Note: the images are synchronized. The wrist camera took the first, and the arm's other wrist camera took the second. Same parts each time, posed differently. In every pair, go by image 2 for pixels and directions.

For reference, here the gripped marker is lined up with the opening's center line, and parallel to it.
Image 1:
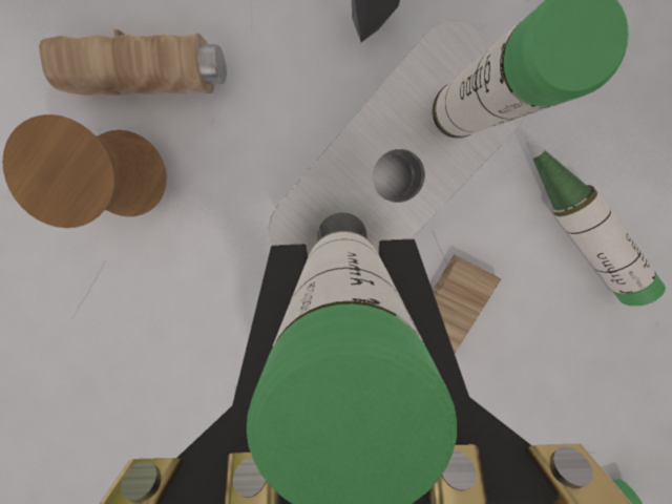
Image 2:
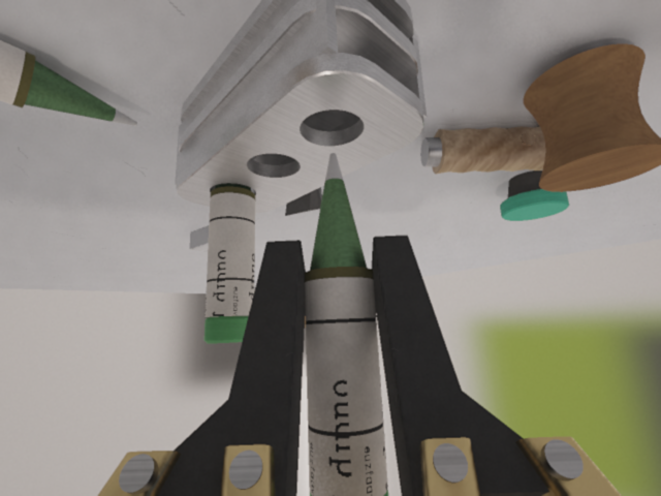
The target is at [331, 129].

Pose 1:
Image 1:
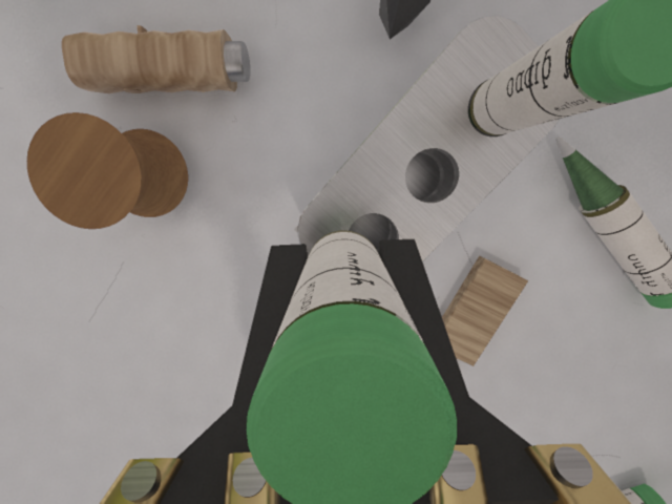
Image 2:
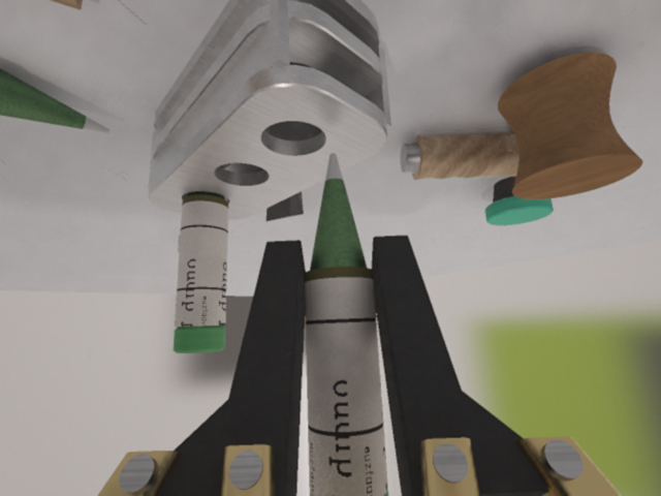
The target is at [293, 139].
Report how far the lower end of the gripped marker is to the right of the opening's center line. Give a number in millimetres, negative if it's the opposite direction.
10.9
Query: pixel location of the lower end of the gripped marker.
[333, 154]

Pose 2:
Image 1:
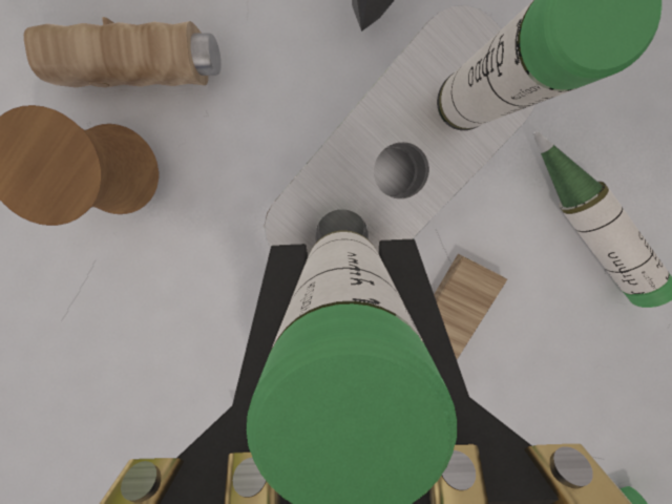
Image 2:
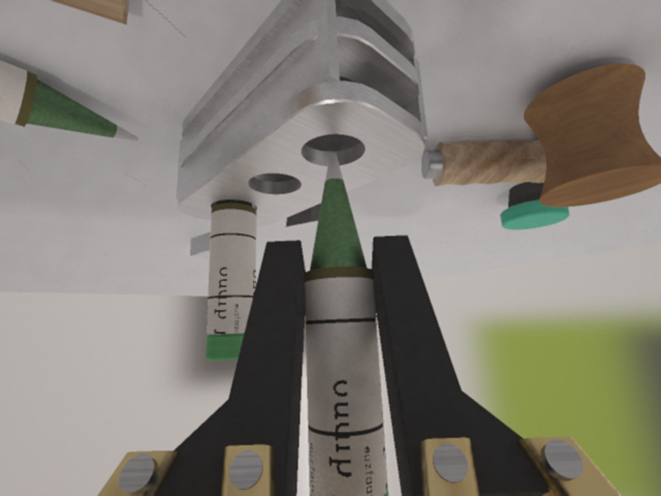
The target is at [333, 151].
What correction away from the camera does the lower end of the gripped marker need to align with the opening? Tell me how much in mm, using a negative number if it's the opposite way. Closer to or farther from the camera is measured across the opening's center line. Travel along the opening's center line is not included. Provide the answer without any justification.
1.7
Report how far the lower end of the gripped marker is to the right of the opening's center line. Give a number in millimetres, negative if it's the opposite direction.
-0.1
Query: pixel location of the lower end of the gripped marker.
[333, 154]

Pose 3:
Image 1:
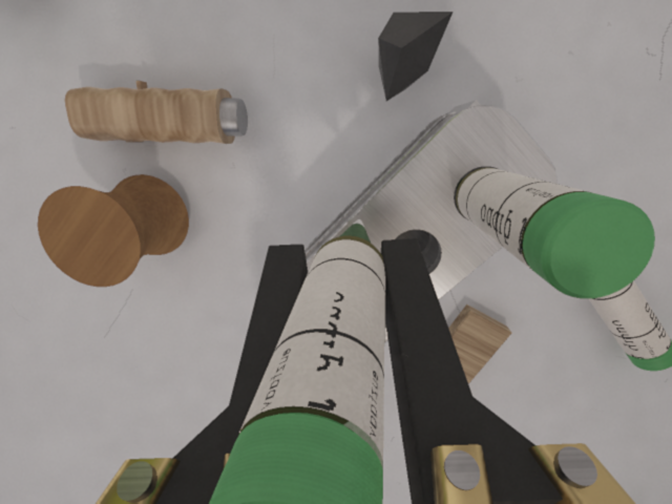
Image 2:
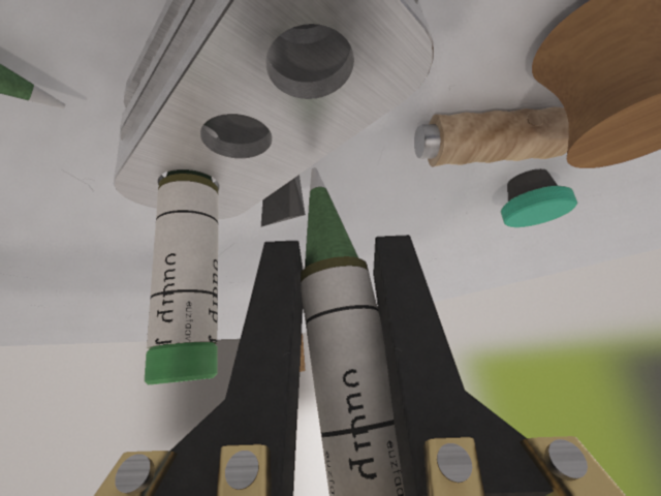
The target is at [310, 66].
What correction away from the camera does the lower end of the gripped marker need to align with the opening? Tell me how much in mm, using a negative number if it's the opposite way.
-33.5
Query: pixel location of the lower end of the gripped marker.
[314, 169]

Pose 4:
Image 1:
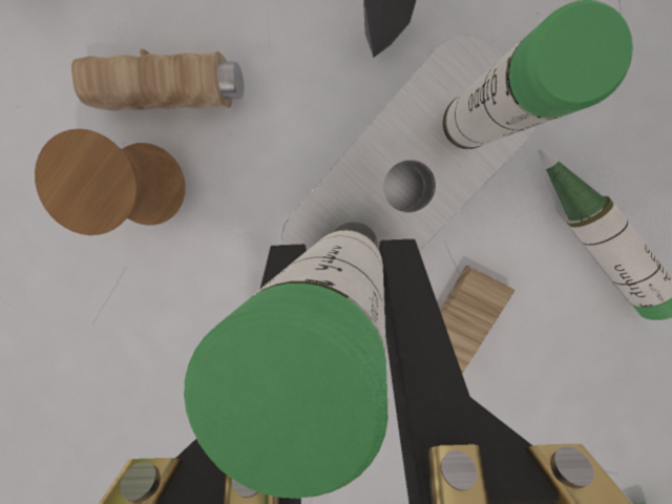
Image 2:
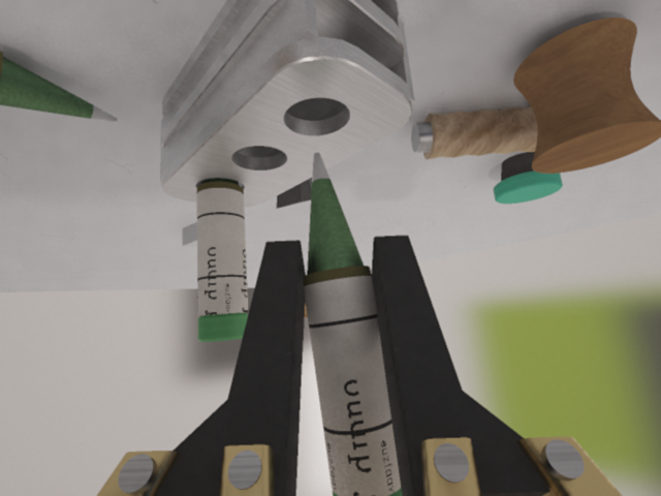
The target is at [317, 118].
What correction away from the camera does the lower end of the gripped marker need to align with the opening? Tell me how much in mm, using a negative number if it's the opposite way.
-2.3
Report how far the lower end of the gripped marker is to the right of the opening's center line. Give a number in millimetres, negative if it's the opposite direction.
-0.9
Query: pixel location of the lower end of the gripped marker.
[316, 153]
